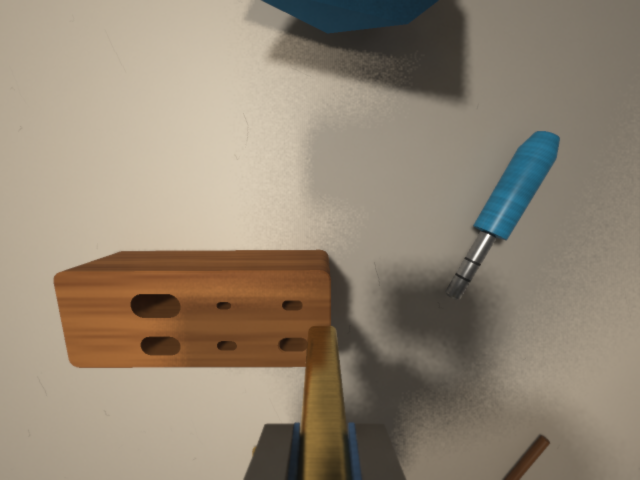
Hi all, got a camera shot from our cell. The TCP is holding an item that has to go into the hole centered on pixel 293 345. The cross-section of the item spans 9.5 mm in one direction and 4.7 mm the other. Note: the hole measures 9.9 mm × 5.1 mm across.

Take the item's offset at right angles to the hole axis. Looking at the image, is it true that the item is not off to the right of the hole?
No
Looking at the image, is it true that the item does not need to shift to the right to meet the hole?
Yes
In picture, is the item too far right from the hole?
Yes
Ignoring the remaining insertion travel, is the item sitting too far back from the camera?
No.
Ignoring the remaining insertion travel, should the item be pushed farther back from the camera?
Yes.
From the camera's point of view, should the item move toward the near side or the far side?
Toward the far side.
